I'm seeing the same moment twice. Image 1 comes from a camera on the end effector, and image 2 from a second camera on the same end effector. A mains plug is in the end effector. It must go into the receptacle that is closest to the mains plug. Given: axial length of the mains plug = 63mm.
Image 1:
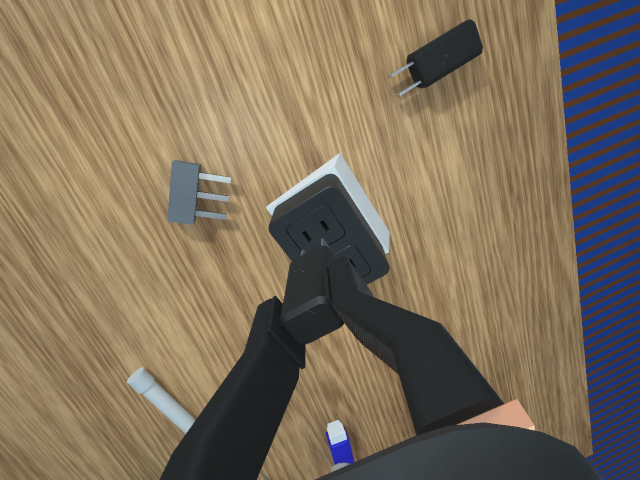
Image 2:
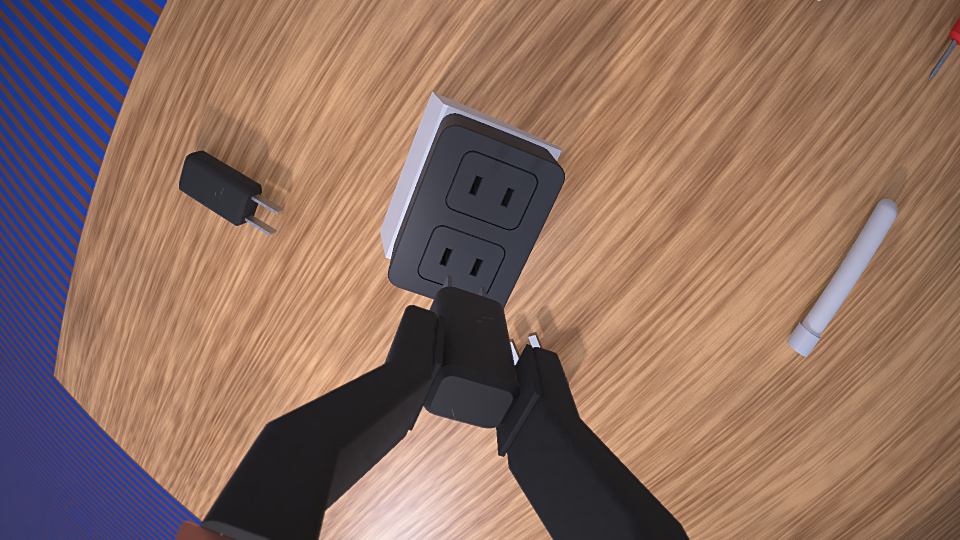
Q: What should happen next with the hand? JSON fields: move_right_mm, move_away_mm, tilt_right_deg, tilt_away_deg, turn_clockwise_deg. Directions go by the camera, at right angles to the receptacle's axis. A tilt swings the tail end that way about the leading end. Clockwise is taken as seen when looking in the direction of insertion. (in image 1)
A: {"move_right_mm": 0.0, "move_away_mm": -0.1, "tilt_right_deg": 0, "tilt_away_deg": 0, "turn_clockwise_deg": 0}
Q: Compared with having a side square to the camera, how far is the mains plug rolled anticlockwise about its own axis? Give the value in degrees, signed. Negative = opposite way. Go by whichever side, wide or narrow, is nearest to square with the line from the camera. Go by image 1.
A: 35
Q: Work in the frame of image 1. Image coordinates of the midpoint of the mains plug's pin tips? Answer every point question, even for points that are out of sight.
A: (315,248)
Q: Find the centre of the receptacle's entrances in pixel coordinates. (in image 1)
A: (315,231)
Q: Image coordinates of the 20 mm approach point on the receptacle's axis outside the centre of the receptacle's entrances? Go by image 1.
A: (315,246)
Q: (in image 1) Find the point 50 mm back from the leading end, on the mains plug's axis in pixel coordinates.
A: (313,303)
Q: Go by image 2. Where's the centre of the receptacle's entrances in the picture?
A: (461,262)
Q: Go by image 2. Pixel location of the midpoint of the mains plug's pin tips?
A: (463,288)
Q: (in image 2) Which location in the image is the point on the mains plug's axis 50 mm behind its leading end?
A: (469,372)
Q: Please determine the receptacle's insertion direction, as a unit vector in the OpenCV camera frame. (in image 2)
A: [-0.06, -0.43, 0.90]
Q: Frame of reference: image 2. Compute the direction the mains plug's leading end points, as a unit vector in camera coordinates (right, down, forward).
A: [-0.06, -0.43, 0.90]
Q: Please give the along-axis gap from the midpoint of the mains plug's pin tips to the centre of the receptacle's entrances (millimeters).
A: 22.0 mm
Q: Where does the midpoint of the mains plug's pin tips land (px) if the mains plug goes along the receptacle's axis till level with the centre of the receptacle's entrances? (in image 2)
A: (461,262)
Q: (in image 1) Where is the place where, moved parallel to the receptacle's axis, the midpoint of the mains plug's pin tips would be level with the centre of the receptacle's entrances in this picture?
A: (315,231)
